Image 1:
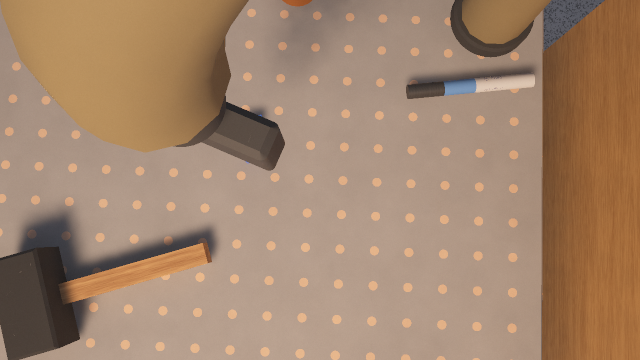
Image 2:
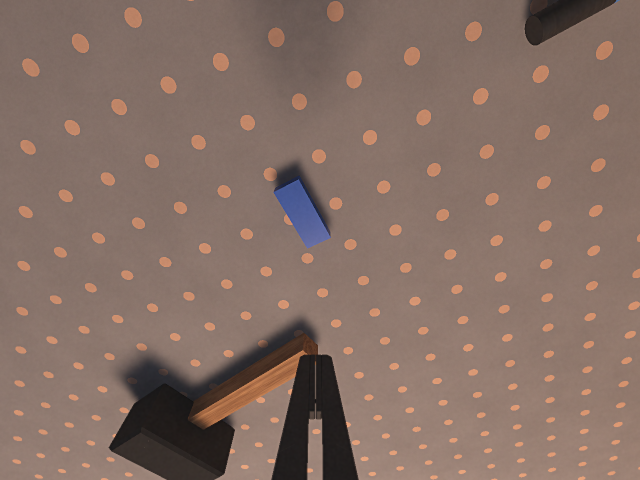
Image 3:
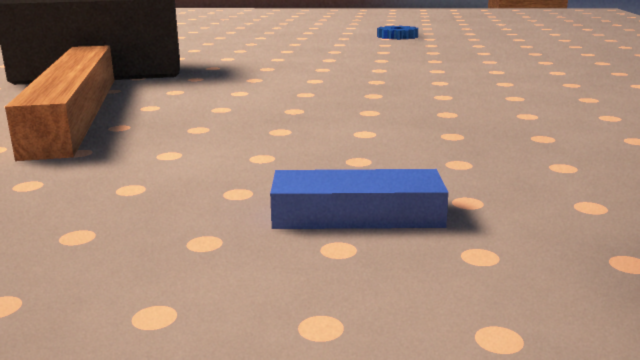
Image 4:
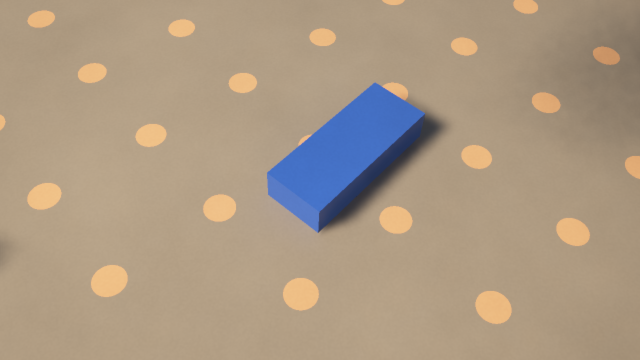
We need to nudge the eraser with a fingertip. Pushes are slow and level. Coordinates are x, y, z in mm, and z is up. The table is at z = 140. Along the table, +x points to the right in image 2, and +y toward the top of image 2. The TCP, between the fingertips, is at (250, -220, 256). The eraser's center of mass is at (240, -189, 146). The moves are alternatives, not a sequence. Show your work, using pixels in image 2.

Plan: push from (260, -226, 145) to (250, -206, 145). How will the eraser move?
Center of mass: (303, 213)
Path: (329, 254) to (316, 232)
Looking along the push, its line passes 1 mm right of the center of mass.
That leaves almost no lever to turn it.
Answer: It slides along with almost no turn.

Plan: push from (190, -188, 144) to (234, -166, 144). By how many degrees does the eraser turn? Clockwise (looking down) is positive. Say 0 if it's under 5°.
Center of mass: (303, 213)
Path: (237, 211) to (294, 182)
Looking along the push, its line passes 23 mm left of the center of mass.
Pushing on the left turns it clockwise.
Answer: 36

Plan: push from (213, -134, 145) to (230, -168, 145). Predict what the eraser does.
Center of mass: (303, 213)
Path: (261, 136) to (289, 186)
Looking along the push, its line passes 1 mm left of the center of mass.
That leaves almost no lever to turn it.
Answer: It slides along with almost no turn.

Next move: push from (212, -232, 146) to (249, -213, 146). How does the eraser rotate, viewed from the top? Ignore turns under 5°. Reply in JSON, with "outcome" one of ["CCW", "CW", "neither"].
Center of mass: (303, 213)
Path: (270, 262) to (315, 241)
Looking along the push, its line passes 25 mm right of the center of mass.
Pushing on the right turns it counterclockwise.
Answer: {"outcome": "CCW"}

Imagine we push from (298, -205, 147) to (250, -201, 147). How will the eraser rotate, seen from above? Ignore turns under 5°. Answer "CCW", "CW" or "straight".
Center of mass: (303, 213)
Path: (377, 232) to (316, 228)
Looking along the push, its line passes 11 mm left of the center of mass.
Pushing on the left turns it clockwise.
Answer: CW

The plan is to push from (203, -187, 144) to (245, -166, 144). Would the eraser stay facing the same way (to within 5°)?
Center of mass: (303, 213)
Path: (254, 210) to (309, 183)
Looking along the push, its line passes 18 mm left of the center of mass.
Pushing on the left turns it clockwise.
Answer: No

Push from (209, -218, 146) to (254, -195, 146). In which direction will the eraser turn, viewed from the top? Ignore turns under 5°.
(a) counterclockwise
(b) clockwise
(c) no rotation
Center of mass: (303, 213)
Path: (266, 247) to (321, 220)
Looking along the push, its line passes 12 mm right of the center of mass.
Pushing on the right turns it counterclockwise.
Answer: a

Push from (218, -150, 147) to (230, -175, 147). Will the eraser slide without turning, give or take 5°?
Center of mass: (303, 213)
Path: (270, 162) to (290, 195)
Looking along the push, its line passes 2 mm right of the center of mass.
That leaves almost no lever to turn it.
Answer: Yes
